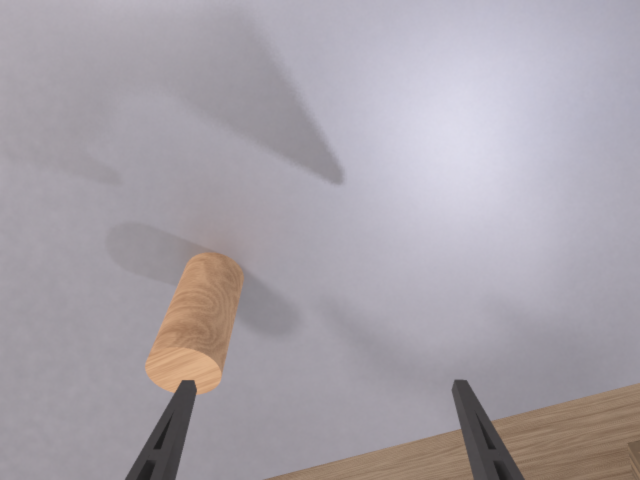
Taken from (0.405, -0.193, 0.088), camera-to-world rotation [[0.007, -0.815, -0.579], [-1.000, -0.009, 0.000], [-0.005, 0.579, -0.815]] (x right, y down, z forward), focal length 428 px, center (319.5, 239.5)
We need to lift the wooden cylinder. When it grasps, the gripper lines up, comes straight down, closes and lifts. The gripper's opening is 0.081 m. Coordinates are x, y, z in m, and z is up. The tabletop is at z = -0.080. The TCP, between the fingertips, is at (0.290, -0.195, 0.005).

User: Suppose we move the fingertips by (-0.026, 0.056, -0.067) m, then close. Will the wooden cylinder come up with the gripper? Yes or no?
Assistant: Yes

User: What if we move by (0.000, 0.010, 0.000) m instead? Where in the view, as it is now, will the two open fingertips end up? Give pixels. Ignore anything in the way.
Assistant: (162, 384) and (419, 384)

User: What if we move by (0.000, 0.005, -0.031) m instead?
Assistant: (203, 313) and (419, 313)

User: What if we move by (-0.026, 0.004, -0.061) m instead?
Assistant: (228, 307) and (402, 307)

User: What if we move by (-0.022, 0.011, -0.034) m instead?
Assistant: (197, 347) and (394, 347)
